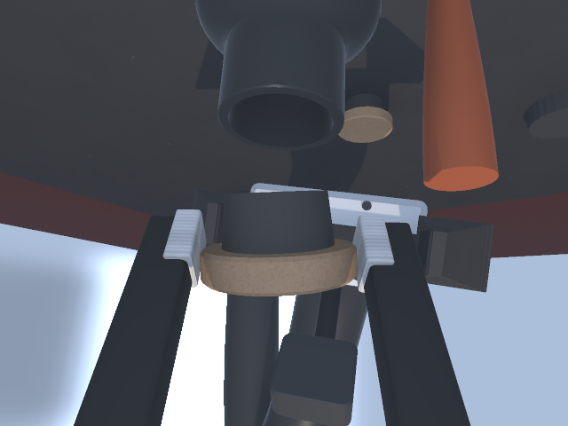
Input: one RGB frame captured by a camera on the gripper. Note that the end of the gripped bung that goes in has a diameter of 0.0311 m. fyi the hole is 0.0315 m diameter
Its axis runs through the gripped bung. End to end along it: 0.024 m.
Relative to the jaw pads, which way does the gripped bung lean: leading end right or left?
Left
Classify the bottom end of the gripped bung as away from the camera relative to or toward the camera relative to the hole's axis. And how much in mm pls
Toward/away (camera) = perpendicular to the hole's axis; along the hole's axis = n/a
Toward, 1.9 mm
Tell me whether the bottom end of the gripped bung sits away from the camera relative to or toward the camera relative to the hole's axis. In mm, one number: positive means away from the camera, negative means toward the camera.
-1.9
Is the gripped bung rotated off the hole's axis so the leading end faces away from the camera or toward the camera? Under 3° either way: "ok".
Toward
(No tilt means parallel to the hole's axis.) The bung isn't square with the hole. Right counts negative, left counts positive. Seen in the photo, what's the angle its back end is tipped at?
-6°
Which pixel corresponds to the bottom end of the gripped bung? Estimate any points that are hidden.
x=276, y=192
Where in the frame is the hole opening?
x=280, y=123
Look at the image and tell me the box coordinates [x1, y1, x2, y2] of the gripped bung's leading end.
[224, 190, 327, 194]
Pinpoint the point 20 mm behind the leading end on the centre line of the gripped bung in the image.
x=278, y=262
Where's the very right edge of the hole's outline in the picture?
x=332, y=127
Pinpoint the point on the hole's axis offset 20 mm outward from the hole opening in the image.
x=276, y=186
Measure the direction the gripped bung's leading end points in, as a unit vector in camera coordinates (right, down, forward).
[-0.04, -1.00, -0.06]
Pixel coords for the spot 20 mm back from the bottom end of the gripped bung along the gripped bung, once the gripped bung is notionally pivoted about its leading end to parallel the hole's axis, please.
x=271, y=263
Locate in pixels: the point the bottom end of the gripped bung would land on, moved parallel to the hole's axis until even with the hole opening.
x=280, y=120
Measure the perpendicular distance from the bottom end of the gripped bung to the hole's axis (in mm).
1.9 mm
